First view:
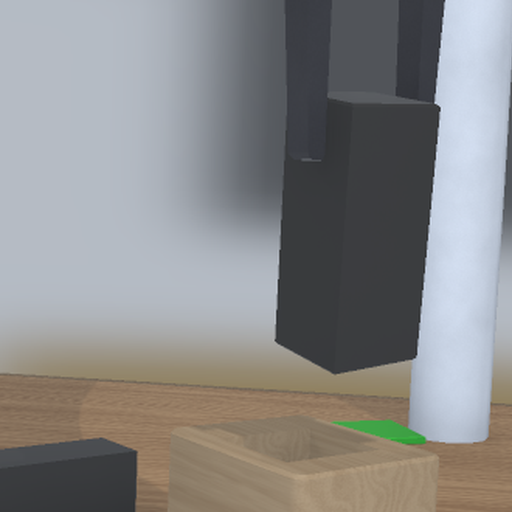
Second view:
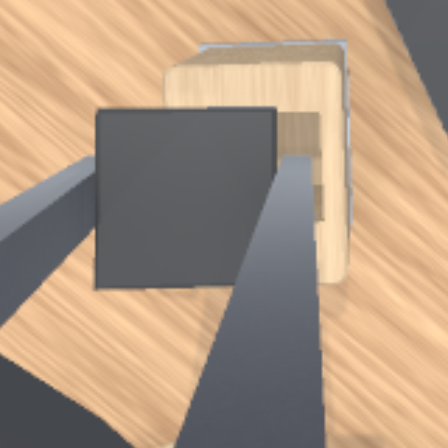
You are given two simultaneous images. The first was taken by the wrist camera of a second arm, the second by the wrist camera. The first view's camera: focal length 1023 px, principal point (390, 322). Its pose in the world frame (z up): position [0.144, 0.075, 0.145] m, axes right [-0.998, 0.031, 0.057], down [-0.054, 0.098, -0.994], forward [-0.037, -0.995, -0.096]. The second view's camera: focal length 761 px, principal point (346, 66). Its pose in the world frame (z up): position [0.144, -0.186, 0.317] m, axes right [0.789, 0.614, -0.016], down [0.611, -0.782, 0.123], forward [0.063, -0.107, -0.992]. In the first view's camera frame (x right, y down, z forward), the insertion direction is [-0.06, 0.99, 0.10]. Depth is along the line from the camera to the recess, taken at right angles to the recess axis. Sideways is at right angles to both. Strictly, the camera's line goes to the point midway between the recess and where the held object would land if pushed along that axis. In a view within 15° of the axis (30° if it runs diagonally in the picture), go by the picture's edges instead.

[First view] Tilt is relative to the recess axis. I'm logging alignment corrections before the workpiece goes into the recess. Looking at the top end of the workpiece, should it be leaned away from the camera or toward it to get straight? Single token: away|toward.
away

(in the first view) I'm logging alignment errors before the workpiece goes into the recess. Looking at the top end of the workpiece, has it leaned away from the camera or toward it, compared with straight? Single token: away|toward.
toward

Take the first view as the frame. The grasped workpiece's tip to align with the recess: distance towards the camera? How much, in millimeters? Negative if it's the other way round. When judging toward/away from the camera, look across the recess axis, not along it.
-2.1

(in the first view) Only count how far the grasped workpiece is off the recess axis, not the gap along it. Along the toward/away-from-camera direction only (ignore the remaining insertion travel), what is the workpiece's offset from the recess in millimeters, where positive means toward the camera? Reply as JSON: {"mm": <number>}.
{"mm": 2.1}

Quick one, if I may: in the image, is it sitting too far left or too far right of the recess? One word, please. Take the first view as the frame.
right

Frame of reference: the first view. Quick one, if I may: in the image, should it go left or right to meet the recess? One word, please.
left
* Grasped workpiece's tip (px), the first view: (345, 352)
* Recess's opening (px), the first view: (299, 444)
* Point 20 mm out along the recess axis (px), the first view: (302, 383)
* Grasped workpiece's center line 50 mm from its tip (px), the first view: (356, 199)
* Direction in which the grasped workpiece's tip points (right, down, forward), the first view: [-0.08, 0.95, 0.30]
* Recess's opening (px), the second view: (265, 168)
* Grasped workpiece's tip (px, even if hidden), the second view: (219, 164)
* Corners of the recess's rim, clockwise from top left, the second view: (206, 114), (319, 111), (324, 221), (212, 225)
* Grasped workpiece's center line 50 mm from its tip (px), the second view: (202, 181)
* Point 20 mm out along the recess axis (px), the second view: (257, 185)
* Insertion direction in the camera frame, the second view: [0.02, -0.12, 0.99]
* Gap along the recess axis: 31.4 mm
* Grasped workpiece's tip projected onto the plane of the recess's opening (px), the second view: (236, 140)
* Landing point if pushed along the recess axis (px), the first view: (340, 447)
